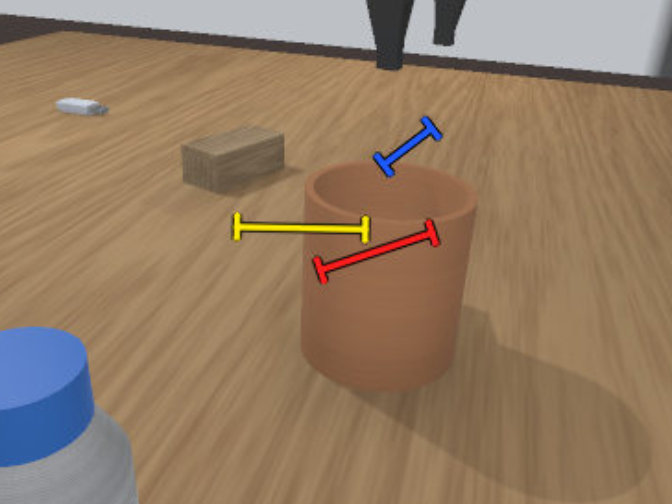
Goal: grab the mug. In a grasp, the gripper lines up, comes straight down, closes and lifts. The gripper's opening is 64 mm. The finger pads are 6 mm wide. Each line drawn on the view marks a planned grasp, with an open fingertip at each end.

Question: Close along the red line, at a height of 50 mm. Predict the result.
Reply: A finger hits the mug on the way in.
